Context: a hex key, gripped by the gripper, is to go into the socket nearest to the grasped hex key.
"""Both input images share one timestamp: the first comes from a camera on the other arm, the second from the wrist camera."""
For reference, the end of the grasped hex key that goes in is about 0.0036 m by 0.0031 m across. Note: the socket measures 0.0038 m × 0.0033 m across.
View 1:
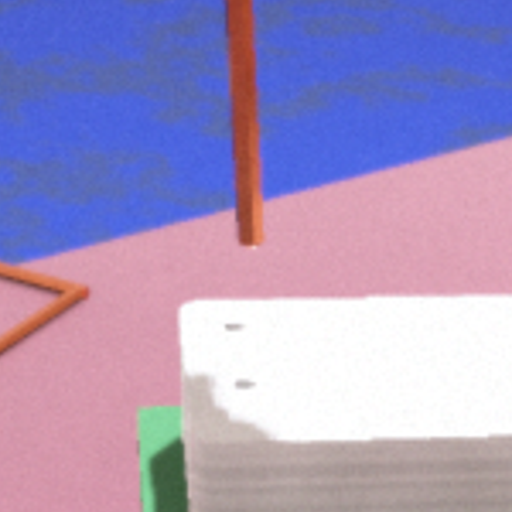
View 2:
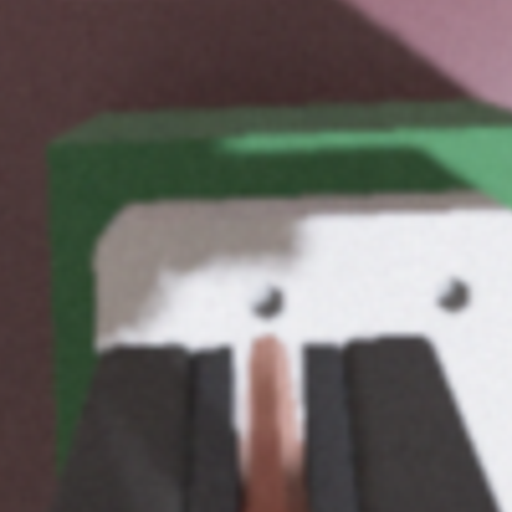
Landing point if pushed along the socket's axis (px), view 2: (266, 313)
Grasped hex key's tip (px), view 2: (267, 352)
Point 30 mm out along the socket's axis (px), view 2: (267, 360)
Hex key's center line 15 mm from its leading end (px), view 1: (245, 132)
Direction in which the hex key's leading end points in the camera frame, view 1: [-0.01, 0.82, 0.58]
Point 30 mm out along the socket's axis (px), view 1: (242, 174)
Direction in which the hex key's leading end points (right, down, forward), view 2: [-0.01, 0.06, 1.00]
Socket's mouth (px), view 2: (266, 302)
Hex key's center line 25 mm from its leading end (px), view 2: (269, 399)
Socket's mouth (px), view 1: (243, 383)
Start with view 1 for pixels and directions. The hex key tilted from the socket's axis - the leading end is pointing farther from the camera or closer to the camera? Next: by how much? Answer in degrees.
0°
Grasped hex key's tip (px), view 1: (250, 242)
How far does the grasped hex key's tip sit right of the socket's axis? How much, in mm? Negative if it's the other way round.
1.0
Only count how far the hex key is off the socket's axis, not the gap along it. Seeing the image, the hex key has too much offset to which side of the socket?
The right
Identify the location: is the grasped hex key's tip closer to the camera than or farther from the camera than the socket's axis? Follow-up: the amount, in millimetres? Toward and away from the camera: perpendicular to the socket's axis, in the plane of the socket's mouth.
0.1 mm farther
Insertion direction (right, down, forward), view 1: [-0.05, 0.82, 0.57]
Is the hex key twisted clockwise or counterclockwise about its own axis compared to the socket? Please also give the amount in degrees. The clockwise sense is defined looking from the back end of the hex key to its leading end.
Can't tell exactly from this view: probably between 39° clockwise and 8° clockwise. I'd look again from closer, or from another side.
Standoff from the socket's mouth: 20.7 mm
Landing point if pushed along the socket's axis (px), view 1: (250, 383)
